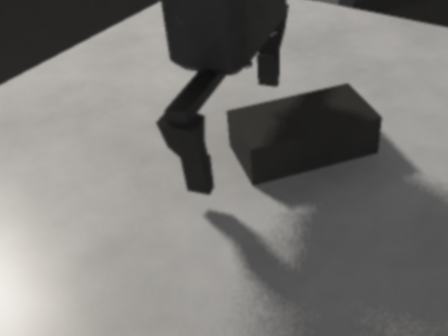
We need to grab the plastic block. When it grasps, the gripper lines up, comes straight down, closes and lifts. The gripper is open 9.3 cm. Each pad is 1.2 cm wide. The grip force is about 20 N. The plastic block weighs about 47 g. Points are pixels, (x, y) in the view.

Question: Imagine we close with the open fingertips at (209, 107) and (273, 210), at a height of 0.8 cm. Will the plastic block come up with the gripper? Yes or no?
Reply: Yes
